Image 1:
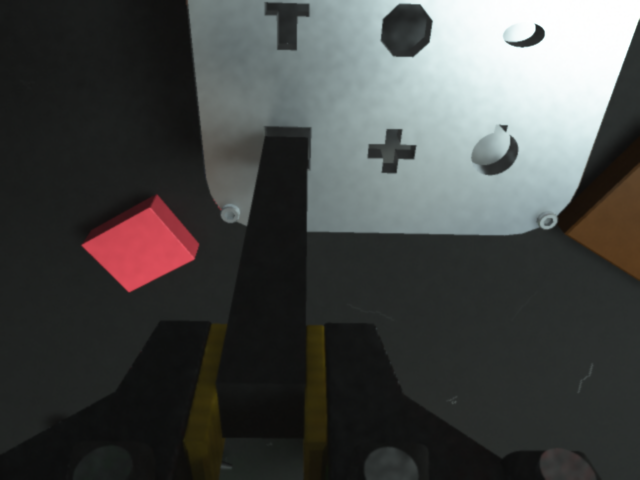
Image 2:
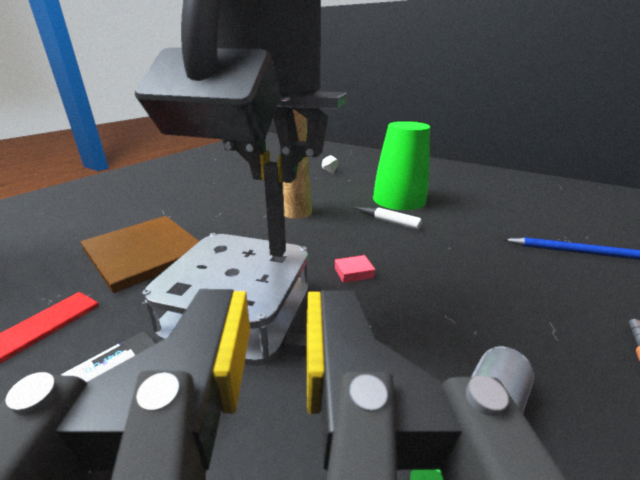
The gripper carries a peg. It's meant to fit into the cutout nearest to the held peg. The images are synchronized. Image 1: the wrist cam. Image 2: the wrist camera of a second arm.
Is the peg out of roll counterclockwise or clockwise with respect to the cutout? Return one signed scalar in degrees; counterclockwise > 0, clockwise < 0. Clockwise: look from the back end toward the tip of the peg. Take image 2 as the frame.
0
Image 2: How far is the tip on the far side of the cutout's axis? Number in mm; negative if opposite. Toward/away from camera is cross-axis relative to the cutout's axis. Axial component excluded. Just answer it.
0
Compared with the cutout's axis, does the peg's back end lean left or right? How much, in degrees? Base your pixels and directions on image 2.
0°
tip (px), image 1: [286, 156]
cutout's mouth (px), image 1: [287, 149]
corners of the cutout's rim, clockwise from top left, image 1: [264, 127], [309, 128], [309, 169], [265, 168]
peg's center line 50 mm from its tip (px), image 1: [271, 308]
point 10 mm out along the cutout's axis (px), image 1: [285, 168]
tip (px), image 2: [278, 253]
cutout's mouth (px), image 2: [278, 258]
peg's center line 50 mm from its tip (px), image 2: [274, 189]
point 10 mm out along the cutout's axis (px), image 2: [277, 246]
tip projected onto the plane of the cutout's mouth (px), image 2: [278, 258]
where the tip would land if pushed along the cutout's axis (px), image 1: [287, 148]
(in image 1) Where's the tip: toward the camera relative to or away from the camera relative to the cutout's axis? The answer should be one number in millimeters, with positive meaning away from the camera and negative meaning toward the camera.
0
